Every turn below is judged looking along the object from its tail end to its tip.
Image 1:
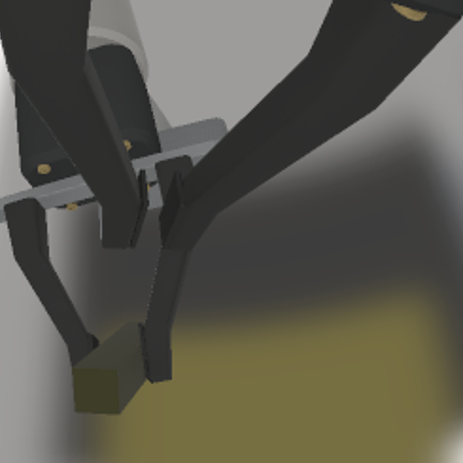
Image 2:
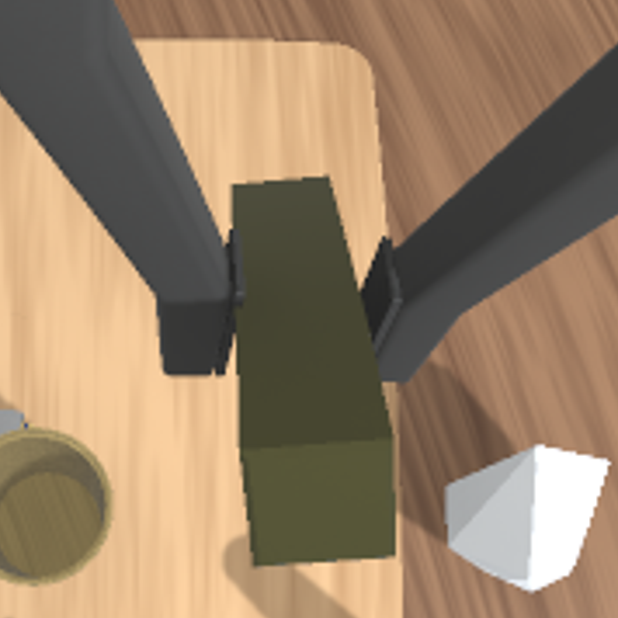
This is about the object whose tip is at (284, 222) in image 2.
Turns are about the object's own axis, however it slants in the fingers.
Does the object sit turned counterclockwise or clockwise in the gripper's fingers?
Counterclockwise
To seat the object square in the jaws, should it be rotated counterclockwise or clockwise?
Clockwise
